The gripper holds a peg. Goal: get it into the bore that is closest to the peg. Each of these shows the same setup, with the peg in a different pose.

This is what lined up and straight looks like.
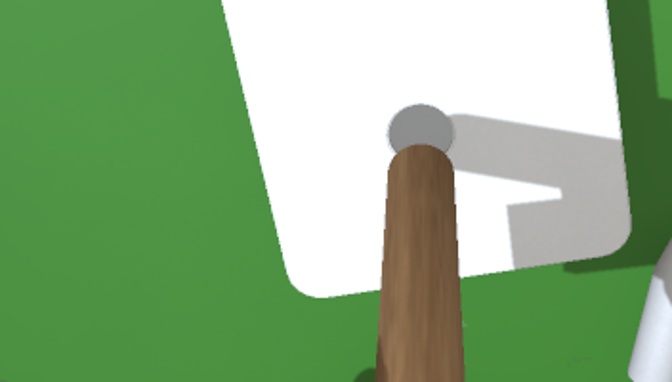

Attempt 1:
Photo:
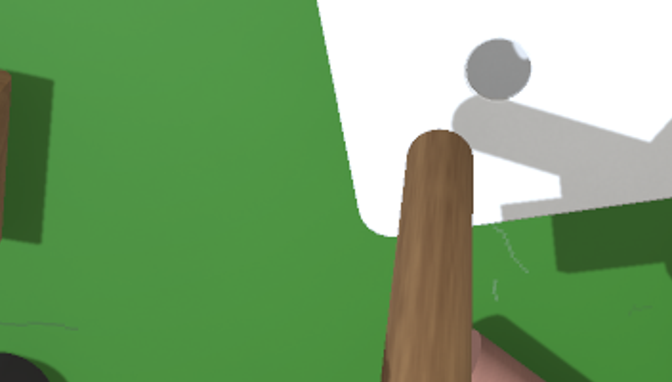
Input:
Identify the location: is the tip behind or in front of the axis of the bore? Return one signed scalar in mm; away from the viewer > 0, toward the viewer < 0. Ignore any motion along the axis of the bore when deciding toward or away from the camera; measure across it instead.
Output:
6.5

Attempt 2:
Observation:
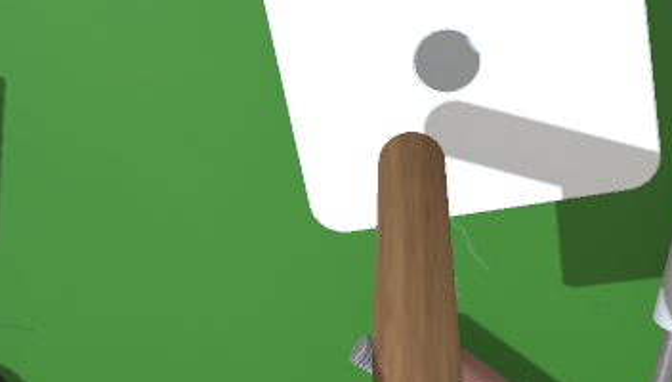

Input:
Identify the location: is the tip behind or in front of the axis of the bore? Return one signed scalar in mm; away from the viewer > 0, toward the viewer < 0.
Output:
10.0

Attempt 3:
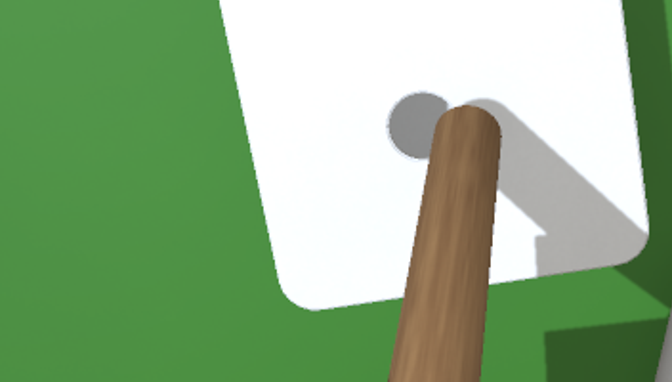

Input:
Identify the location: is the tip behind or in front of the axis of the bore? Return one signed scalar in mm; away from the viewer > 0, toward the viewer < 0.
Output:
-0.3
